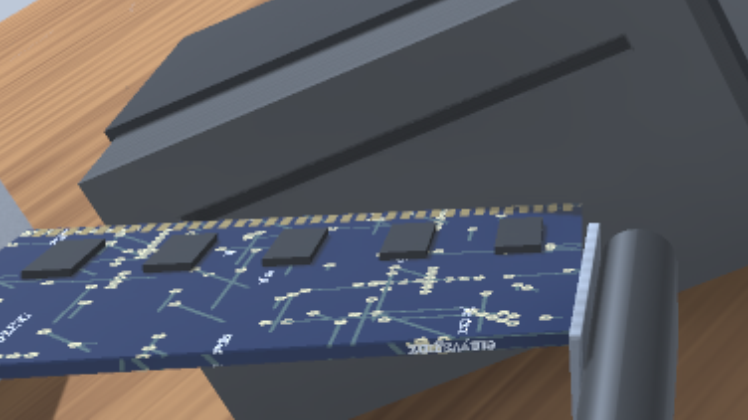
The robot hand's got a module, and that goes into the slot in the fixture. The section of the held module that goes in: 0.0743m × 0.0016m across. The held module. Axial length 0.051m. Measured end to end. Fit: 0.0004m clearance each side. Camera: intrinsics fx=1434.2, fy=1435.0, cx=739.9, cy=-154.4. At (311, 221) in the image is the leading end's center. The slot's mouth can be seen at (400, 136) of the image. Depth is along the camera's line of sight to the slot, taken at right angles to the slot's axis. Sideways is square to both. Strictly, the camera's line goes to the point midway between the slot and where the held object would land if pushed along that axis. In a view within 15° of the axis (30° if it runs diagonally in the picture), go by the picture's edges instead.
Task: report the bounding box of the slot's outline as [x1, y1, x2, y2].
[183, 38, 625, 229]

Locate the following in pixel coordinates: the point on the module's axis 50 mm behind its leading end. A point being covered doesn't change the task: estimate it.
(221, 355)

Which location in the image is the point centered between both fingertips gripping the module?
(259, 293)

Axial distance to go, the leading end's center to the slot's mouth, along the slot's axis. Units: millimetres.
18.3 mm

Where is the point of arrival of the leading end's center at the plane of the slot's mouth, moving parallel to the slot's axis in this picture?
(345, 153)

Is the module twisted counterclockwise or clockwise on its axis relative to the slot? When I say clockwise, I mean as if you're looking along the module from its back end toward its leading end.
Clockwise

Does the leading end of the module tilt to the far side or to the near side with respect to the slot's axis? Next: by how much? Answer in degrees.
Far side, 18 degrees

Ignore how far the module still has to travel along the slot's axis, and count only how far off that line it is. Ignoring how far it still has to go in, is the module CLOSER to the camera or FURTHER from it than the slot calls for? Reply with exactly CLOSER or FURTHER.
FURTHER

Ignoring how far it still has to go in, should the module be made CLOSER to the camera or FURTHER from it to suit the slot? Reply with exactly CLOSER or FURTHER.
CLOSER
